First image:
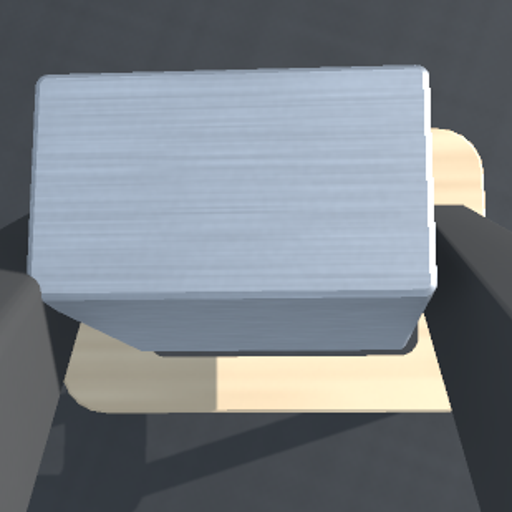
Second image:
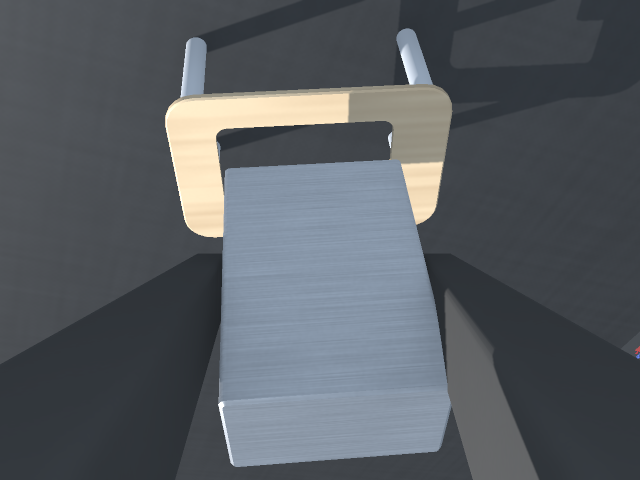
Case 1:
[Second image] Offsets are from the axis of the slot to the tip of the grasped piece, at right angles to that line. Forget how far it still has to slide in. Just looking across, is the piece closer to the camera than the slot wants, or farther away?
closer
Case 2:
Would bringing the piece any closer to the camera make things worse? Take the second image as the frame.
Yes
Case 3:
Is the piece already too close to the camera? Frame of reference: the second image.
Yes
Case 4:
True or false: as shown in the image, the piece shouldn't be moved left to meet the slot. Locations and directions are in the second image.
False
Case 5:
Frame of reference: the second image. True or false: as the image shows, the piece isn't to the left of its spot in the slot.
True
